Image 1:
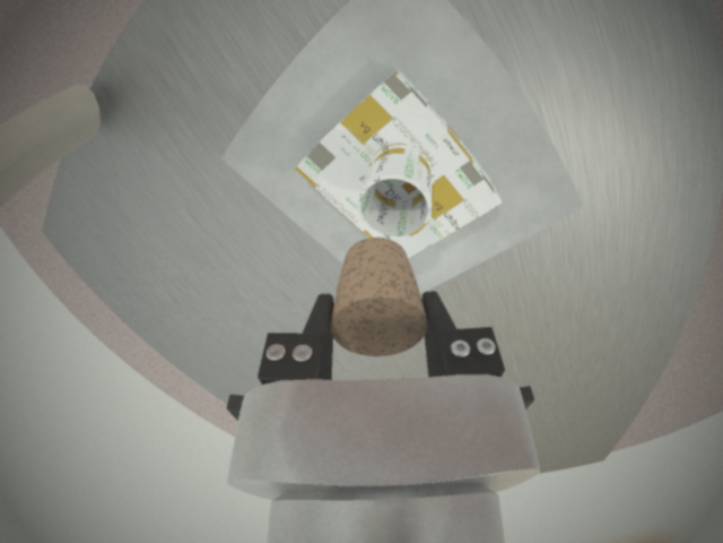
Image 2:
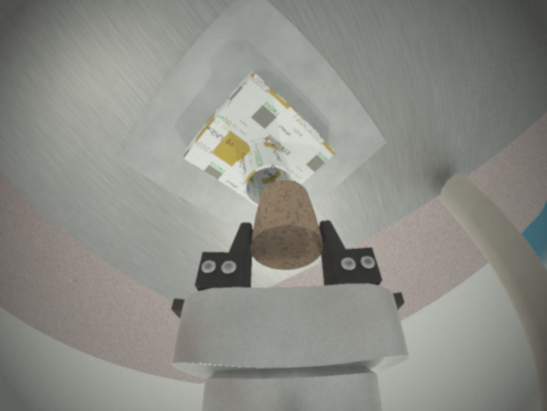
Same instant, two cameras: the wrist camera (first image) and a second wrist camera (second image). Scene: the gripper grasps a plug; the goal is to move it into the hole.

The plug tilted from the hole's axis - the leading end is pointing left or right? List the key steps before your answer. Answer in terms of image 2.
Leading end at (284, 199)
30 mm back along its center line: (286, 237)
If it were straight, that would be at (297, 235)
The difference has a component of 10.8 px left
At about 1.96 px/mm, that's 10.8 / 1.96 = 5.5 mm
Its rear end leans asin(5.5 / 30) = 11° that way, so its leading end points right
Final answer: Right

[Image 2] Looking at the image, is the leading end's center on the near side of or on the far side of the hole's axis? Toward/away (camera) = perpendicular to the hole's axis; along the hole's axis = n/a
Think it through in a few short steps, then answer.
Image 2: leading end at (284, 199), hole at (269, 187)
Image 1: leading end at (376, 263), hole at (394, 209)
Let g be the gap along the axis, d the offset away from image 2's camera, and s the offset to the right in image 2
s ≈ 7.2 mm
In image 2 it looks 9.4 mm out along the axis: 0.59 g + 0.8 d - 0.03 s = 9.4
In image 1 it looks 25.7 mm out along the axis: 0.52 g - 0.8 d + 0.3 s = 25.7
Solving: g = 29.9 mm, d = -10.0 mm
Final answer: Near side

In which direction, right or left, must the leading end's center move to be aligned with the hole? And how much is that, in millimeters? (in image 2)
7.2 mm left

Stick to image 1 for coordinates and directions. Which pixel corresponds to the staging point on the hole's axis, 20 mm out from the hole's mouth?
(389, 231)

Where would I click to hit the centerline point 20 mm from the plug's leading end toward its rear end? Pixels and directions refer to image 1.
(377, 294)

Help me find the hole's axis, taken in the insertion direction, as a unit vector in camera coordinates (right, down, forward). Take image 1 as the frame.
[0.19, -0.67, 0.72]

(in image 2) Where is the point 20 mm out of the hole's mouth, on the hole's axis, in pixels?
(274, 204)

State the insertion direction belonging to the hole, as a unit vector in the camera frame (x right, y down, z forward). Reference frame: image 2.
[-0.18, -0.63, 0.76]

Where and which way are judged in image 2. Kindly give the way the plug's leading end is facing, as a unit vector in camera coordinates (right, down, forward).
[0.00, -0.66, 0.75]

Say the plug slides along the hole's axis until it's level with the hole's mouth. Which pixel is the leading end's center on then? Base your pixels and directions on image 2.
(275, 173)

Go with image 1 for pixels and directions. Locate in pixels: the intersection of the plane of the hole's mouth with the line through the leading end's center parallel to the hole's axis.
(384, 226)
